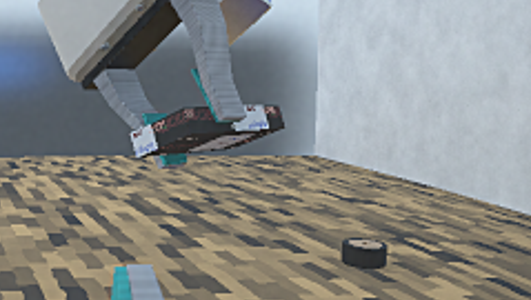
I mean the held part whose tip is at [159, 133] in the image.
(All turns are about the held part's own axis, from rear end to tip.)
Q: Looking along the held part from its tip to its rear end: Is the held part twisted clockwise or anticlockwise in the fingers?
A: Clockwise

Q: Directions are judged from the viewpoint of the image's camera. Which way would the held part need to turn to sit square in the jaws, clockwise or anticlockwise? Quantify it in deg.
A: Anticlockwise, 12°

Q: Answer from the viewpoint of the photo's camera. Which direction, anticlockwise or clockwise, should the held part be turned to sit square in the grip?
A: Anticlockwise
